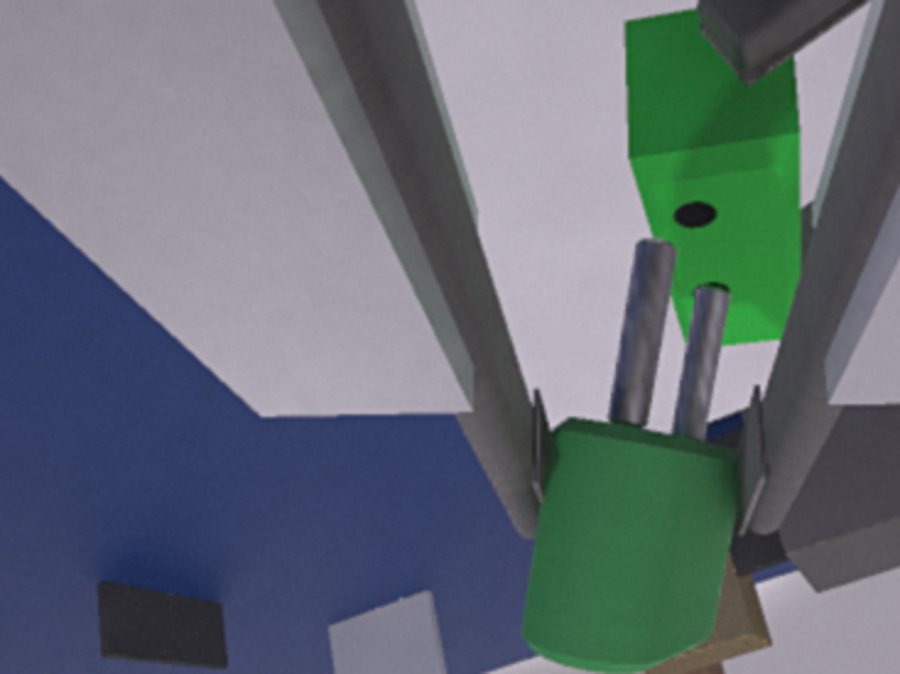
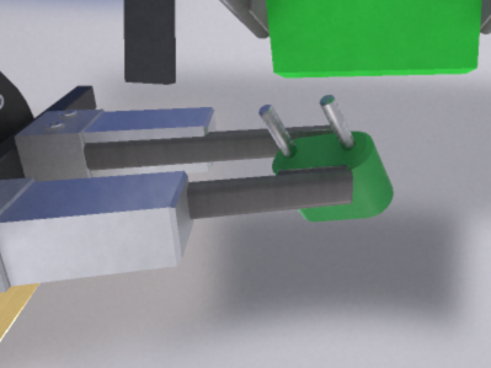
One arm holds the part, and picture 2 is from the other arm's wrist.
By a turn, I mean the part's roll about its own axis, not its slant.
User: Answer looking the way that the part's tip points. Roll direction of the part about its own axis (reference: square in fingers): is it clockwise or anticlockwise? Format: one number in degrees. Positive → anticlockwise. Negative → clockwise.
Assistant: +23

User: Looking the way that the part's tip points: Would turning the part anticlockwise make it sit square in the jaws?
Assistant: no

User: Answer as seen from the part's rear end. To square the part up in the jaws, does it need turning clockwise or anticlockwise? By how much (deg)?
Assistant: clockwise, 23°

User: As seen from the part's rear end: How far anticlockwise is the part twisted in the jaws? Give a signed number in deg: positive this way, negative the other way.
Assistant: +23
